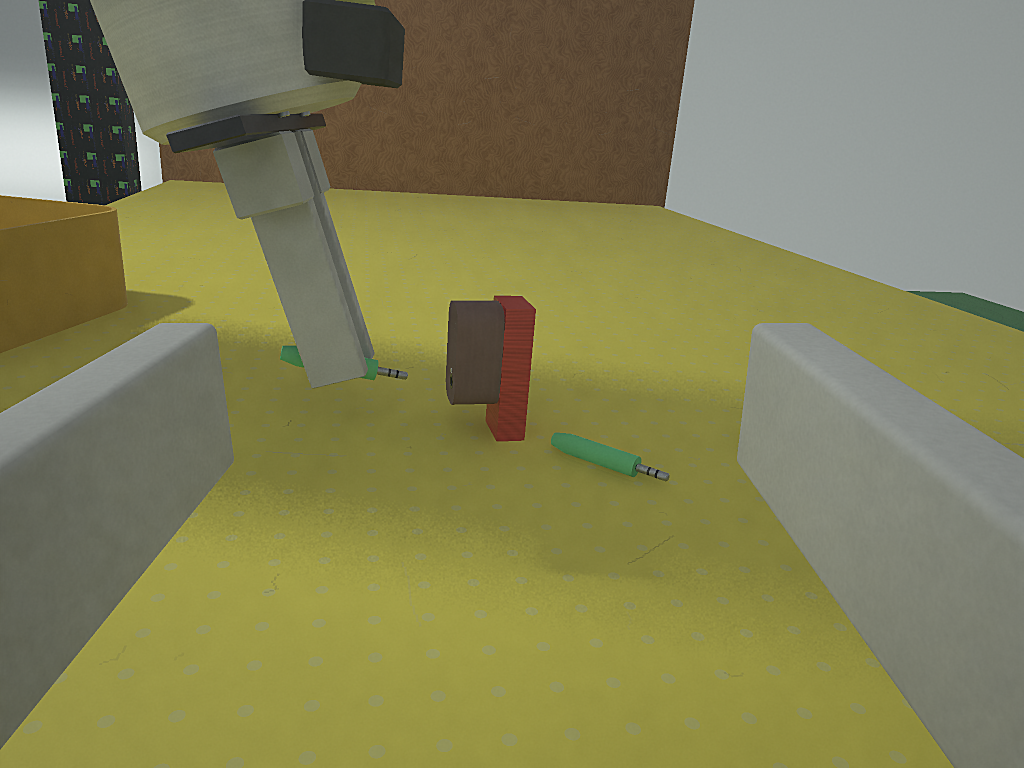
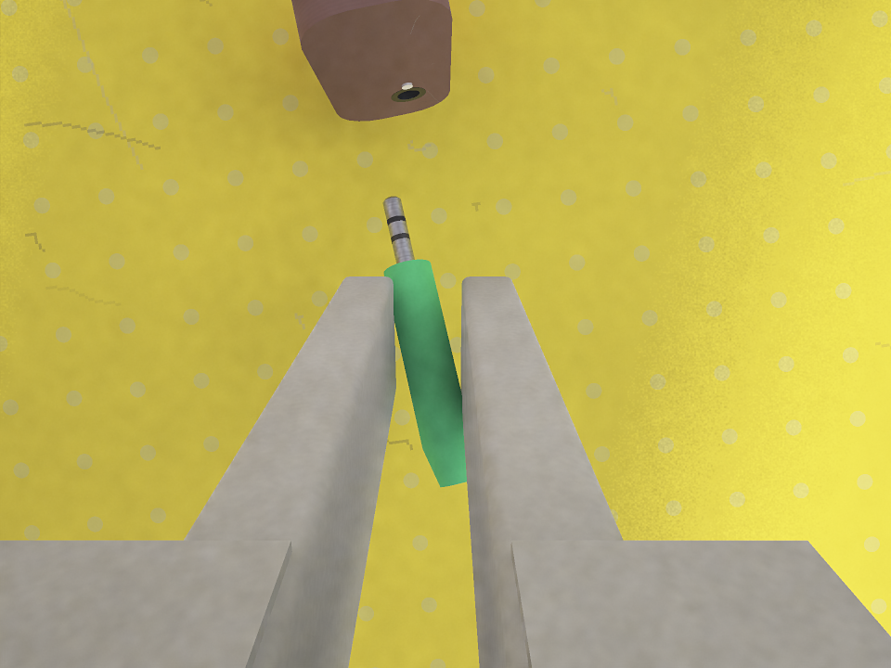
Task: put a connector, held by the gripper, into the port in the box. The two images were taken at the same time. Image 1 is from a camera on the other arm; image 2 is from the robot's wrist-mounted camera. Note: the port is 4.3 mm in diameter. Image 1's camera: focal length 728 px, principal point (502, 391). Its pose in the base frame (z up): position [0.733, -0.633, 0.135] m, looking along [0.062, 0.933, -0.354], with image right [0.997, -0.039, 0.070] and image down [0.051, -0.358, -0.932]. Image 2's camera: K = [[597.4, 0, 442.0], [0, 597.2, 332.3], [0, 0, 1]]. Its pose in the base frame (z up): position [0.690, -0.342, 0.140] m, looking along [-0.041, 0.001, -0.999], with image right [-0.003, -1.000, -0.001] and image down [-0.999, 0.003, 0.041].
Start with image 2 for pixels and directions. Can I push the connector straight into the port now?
No. Tilt the connector's tail end 13 deg further from the camera, pivoting on its tip. Shift the connector 7 mm to the right. Then push it straight in.
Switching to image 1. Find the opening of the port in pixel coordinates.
(451, 381)
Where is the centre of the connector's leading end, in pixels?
(407, 376)
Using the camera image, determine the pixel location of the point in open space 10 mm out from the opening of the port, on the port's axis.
(428, 381)
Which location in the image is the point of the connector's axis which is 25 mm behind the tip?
(350, 365)
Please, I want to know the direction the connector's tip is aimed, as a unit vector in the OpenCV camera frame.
[0.92, 0.17, 0.35]
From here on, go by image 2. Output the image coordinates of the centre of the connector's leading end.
(391, 199)
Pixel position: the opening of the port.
(408, 94)
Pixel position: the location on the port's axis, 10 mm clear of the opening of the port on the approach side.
(419, 147)
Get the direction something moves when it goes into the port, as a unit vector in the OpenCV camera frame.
[-0.20, -0.98, -0.04]
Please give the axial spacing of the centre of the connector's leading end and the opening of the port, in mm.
18
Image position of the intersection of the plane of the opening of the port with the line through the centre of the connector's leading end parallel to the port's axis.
(371, 102)
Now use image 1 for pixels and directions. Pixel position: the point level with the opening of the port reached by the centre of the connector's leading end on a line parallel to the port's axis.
(448, 375)
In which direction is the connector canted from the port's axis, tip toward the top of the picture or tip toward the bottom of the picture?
Down
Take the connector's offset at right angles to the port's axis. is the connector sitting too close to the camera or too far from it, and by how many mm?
too far from the camera, 7 mm
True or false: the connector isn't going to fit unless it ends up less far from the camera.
True
